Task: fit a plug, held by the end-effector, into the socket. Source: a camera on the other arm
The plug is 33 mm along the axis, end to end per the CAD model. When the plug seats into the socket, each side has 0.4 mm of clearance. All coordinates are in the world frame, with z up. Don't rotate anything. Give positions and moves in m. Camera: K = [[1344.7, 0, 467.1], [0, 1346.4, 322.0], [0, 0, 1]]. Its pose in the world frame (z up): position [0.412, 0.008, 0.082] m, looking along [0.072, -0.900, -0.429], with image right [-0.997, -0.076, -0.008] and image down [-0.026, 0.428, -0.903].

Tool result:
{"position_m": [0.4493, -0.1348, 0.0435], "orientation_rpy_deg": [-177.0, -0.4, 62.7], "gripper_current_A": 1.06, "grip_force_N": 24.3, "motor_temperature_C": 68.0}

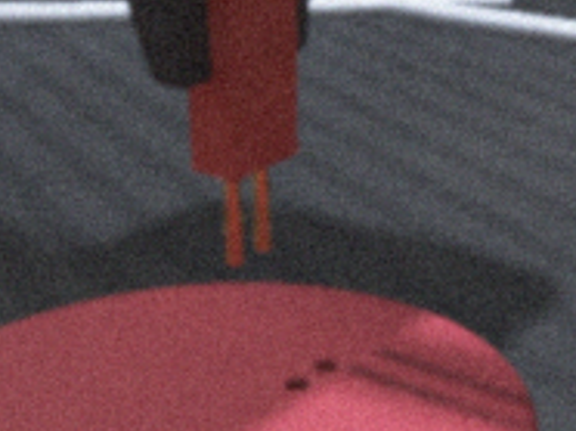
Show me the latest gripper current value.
1.06 A

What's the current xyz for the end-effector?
[0.4493, -0.1348, 0.0435]

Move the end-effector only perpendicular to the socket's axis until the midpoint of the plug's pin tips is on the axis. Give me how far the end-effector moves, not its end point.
[-0.0095, 0.0134, 0.0000]
